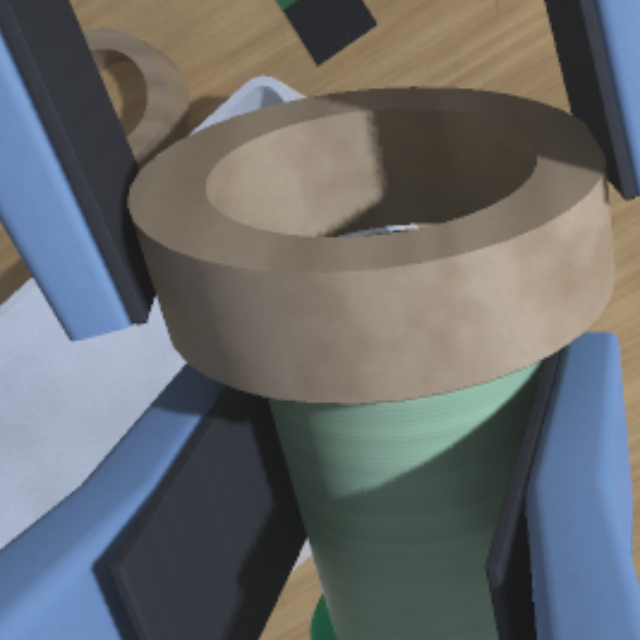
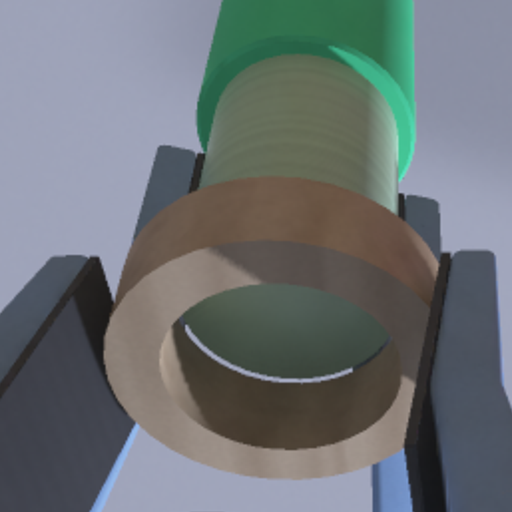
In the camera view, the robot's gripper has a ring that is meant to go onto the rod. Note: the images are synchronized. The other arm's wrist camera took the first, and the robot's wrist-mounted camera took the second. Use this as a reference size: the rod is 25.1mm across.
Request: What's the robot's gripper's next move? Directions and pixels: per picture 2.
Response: It's lined up and straight, so guide it straight on.
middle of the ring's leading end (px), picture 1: (398, 289)
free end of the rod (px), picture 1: (399, 292)
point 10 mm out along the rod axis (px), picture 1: (377, 182)
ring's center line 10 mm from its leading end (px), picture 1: (378, 179)
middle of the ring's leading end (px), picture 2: (289, 306)
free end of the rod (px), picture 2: (289, 304)
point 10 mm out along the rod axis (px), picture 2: (283, 364)
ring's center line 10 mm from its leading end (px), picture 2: (284, 366)
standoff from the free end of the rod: 0.3 mm
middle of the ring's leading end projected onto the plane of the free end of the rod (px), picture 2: (290, 304)
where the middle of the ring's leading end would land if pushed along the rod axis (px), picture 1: (399, 292)
